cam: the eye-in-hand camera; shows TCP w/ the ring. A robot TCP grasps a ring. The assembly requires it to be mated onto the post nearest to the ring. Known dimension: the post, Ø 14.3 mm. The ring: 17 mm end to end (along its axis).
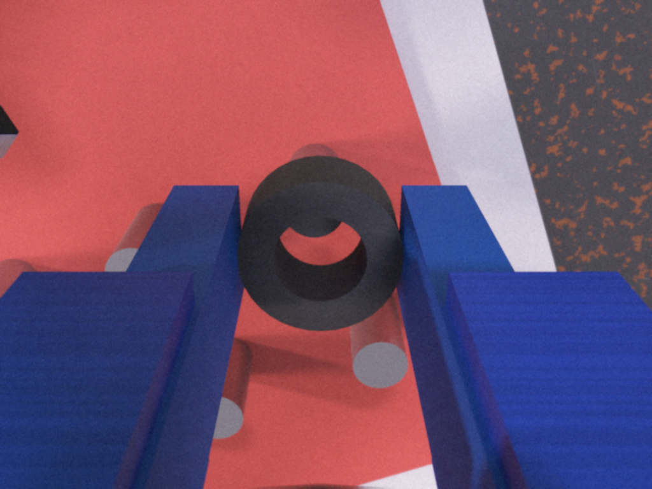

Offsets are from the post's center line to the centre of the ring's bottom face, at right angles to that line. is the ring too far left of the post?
no
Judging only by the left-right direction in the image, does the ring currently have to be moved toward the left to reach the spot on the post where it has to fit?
Yes
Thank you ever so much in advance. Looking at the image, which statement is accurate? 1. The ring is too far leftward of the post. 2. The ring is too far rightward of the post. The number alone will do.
2
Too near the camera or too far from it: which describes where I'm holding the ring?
Too far from it.
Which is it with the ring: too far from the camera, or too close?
Too far from the camera, 1.2 mm.
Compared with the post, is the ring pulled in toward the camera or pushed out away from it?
Pushed out
